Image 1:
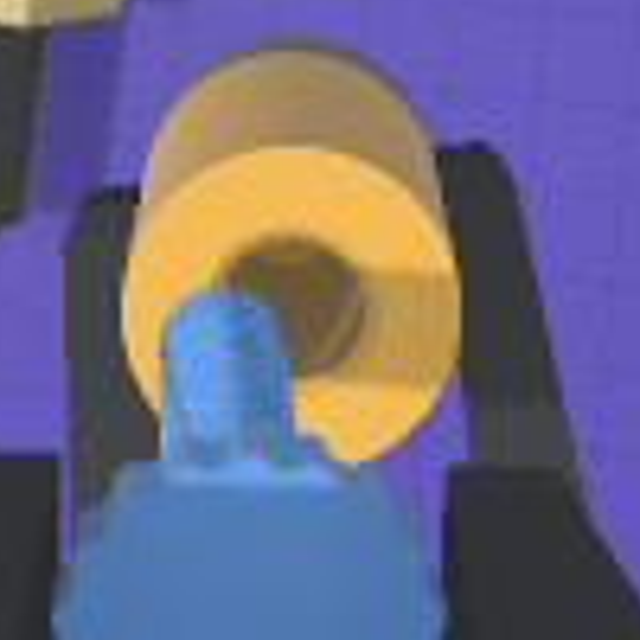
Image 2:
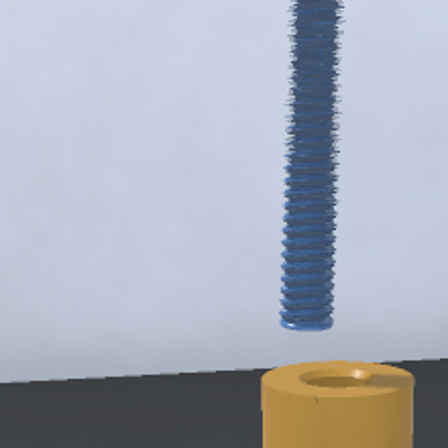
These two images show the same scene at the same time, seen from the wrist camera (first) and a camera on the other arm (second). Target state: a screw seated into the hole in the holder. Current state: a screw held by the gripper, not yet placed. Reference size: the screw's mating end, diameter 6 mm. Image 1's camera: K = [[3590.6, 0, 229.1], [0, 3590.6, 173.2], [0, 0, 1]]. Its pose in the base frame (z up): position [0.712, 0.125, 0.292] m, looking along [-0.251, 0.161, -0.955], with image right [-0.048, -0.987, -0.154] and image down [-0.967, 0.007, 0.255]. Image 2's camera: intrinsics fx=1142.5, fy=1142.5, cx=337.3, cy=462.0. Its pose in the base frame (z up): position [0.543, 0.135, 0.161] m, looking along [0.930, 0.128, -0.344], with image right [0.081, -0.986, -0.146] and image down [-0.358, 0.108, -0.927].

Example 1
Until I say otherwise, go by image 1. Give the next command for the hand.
Swing the screw's rear end 3° left, pivoting on its tip. Shift the screw 3.4 mm right. Then push it straight in.
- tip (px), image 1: [219, 343]
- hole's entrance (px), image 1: [291, 313]
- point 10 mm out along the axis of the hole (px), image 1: [292, 365]
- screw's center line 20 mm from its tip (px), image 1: [232, 469]
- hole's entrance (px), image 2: [337, 377]
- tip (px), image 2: [306, 325]
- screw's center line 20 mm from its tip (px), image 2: [312, 132]
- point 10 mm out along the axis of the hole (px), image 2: [337, 286]
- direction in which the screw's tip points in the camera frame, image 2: [-0.04, 0.94, 0.33]
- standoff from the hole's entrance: 5.7 mm
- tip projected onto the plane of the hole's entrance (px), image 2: [306, 377]
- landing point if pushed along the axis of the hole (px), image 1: [221, 314]
